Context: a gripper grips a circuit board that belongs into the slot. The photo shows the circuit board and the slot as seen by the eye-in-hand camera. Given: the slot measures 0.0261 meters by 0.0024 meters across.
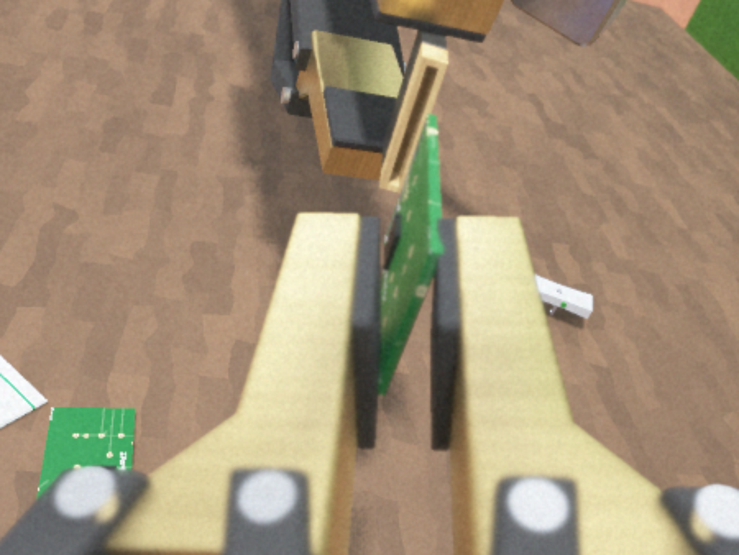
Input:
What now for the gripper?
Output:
It's lined up and straight, so slide it straight in.
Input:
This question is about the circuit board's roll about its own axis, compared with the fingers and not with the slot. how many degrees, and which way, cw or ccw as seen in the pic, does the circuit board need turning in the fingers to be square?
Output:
16° ccw
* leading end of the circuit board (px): (409, 179)
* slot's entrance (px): (411, 129)
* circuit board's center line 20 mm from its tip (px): (408, 244)
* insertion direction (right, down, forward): [0.04, -0.58, 0.81]
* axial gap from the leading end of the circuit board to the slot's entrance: 20.3 mm
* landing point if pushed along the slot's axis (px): (410, 129)
